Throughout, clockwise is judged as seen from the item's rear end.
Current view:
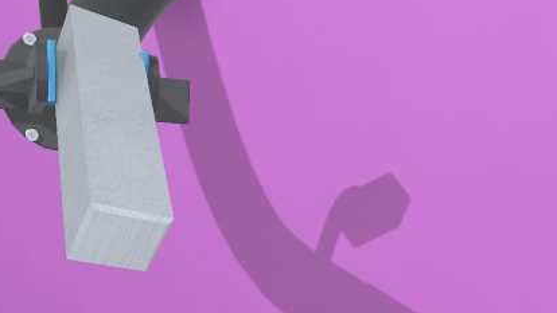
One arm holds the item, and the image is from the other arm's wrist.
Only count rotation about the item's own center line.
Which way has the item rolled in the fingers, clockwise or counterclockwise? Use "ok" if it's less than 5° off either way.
Counterclockwise
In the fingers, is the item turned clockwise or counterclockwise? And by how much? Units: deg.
Counterclockwise, 13°
